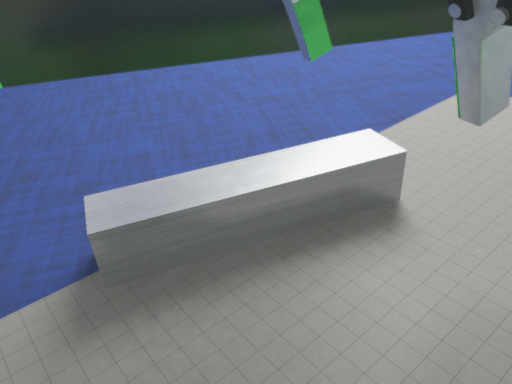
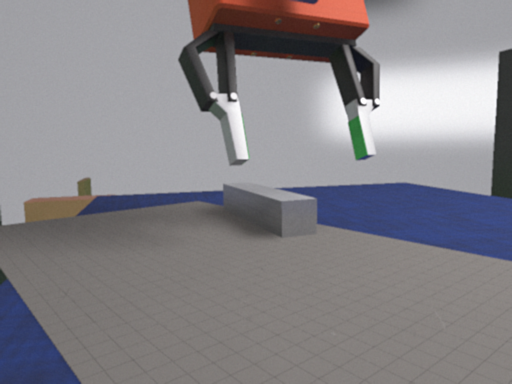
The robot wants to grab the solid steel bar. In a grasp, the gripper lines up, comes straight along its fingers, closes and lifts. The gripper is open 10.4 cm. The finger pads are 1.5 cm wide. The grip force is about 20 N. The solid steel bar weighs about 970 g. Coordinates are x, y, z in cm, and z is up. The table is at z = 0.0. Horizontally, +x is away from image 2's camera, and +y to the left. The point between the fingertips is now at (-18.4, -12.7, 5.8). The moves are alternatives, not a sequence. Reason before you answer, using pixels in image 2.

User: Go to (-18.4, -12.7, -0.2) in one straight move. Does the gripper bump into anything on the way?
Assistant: Path of the gripper's tip: (307, 159) to (307, 237)
Height above the table: 5.8 cm to -0.2 cm
After 5.6 cm, a finger hits the table at (242, 241).
Answer: Yes

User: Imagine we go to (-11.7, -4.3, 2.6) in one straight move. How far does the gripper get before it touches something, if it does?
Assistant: Path of the gripper's tip: (307, 159) to (208, 193)
Height above the table: 5.8 cm to 2.6 cm
After 9.6 cm, a finger hits the solid steel bar at (269, 187).
Answer: About 9.6 cm

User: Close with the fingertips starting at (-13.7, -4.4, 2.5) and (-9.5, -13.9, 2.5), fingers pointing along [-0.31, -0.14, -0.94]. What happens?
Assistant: Open fingertips: (207, 196) and (308, 188)
Their height above the table: 2.5 cm
Way in: clear.
The fingers overlap it by 0.6 cm from their tips.
Width at the pads: 3.0 cm
Once gripped, the pads press on it head-on.
Weight: about 970 g
Center of mass: (262, 204)
The pads can hold that.
Answer: It's held firmly, and lifts cleanly.

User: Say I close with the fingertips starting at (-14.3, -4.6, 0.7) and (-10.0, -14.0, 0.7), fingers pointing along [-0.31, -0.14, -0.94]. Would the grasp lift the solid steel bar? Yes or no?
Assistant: Open fingertips: (209, 217) and (310, 208)
Their height above the table: 0.7 cm
Way in: clear.
The fingers overlap it by 2.5 cm from their tips.
Width at the pads: 3.0 cm
Once gripped, the pads press on it head-on.
Weight: about 970 g
Center of mass: (262, 204)
The pads can hold that.
Answer: Yes

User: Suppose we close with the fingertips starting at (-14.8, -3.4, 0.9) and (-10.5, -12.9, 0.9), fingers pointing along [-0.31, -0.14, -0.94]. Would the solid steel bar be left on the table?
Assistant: Open fingertips: (195, 216) and (299, 206)
Their height above the table: 0.9 cm
Way in: clear.
The fingers overlap it by 2.3 cm from their tips.
Width at the pads: 2.9 cm
Once gripped, the pads press on it head-on.
Weight: about 970 g
Center of mass: (262, 204)
The pads can hold that.
Answer: No.
